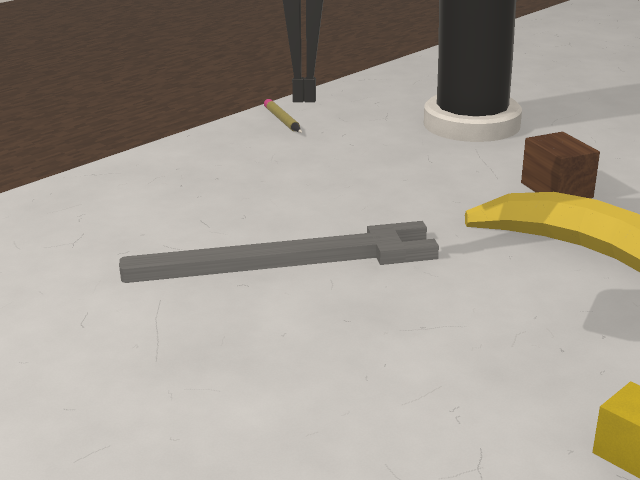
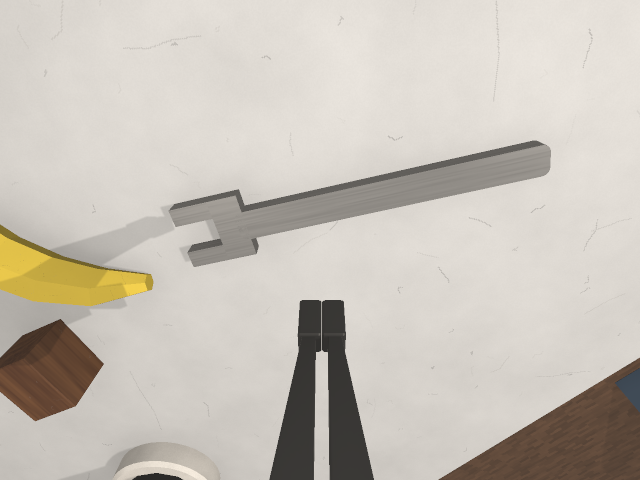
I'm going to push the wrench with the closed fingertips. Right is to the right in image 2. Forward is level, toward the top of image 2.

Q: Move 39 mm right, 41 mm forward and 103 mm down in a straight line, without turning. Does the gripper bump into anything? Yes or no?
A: No
